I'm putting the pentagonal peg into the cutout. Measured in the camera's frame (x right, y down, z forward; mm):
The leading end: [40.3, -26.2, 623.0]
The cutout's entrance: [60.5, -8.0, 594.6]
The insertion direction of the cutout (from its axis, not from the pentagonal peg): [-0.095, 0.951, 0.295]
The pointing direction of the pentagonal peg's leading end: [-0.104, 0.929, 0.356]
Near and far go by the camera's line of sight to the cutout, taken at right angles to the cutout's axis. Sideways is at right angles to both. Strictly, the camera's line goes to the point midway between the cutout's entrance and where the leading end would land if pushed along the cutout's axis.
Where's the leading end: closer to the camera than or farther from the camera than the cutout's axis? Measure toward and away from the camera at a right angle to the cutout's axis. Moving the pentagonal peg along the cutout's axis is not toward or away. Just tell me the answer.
Farther
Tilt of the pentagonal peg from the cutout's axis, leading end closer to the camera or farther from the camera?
Farther
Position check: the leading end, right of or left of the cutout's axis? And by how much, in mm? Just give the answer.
24 mm left
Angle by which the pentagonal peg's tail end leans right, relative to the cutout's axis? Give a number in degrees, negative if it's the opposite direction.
1
